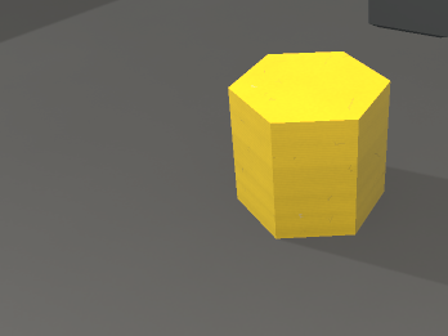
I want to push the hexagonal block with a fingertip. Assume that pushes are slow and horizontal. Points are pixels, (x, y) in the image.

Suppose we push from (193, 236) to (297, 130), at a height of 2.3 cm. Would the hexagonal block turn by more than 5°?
No
